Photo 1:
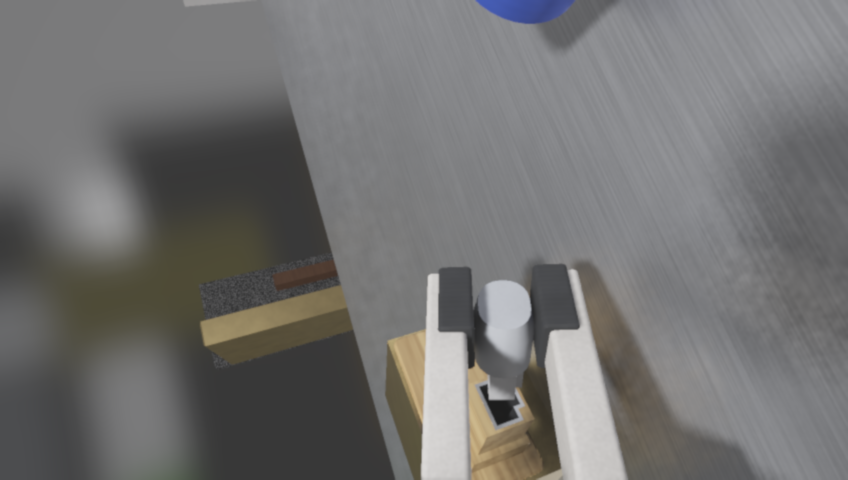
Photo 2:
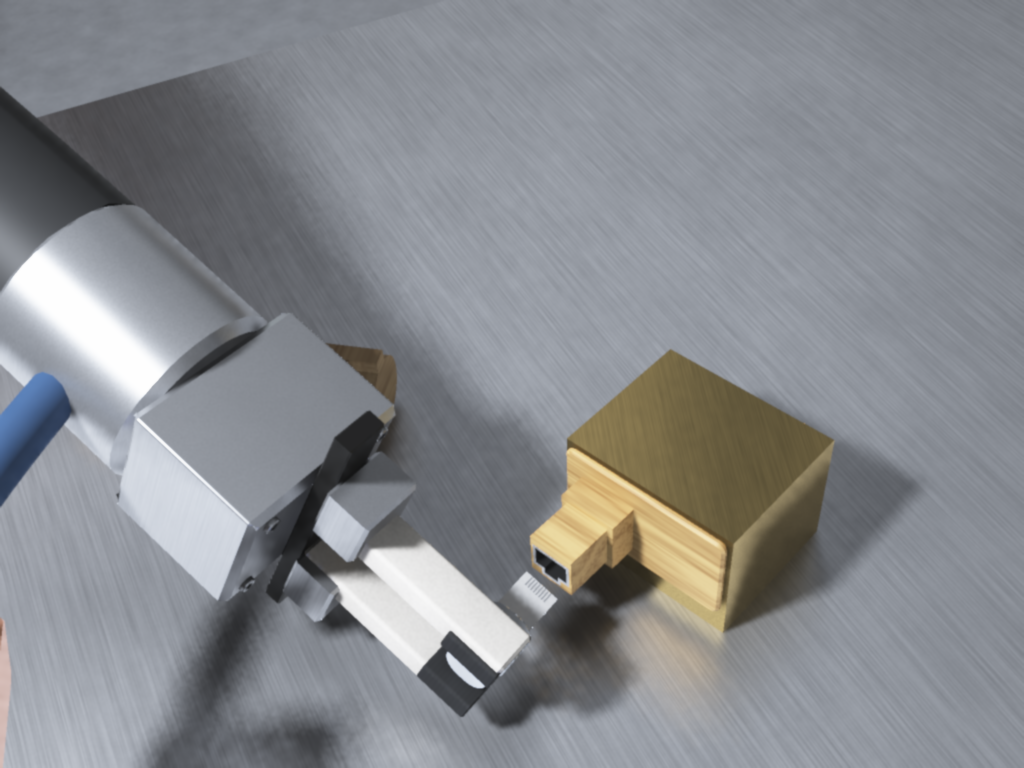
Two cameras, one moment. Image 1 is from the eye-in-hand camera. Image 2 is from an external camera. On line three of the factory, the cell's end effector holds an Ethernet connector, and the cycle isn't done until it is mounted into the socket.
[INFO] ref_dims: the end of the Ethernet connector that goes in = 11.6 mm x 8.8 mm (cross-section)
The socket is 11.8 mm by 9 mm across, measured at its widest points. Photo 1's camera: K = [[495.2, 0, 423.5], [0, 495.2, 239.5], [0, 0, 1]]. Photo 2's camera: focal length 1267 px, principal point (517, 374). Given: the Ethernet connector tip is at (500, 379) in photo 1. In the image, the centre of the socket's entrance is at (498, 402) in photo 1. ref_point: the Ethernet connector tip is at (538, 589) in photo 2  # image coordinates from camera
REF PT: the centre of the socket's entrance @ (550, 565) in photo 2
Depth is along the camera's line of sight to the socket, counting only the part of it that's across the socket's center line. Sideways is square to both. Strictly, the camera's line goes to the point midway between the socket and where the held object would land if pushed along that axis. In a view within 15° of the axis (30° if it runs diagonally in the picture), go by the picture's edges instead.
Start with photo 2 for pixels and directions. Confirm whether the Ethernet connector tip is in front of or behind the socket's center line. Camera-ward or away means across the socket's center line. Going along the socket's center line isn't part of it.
In front
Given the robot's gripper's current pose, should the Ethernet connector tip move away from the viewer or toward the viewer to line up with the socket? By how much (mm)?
Away, 1.3 mm
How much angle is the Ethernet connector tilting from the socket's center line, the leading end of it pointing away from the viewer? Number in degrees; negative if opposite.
+10
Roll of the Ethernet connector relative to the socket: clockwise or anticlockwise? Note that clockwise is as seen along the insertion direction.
Clockwise
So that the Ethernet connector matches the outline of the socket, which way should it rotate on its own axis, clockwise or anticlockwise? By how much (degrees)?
Anticlockwise, 23 degrees
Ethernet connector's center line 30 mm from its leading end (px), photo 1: (503, 314)
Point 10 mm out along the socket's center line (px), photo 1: (505, 387)
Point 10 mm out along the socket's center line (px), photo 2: (527, 587)
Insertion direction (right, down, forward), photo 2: [0.68, -0.54, 0.50]
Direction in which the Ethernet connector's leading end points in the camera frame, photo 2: [0.57, -0.51, 0.64]
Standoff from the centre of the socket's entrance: 8.6 mm
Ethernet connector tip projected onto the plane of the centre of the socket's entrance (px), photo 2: (558, 571)
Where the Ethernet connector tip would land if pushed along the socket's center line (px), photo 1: (494, 392)
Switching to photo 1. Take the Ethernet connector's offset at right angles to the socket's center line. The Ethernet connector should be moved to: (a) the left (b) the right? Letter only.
b
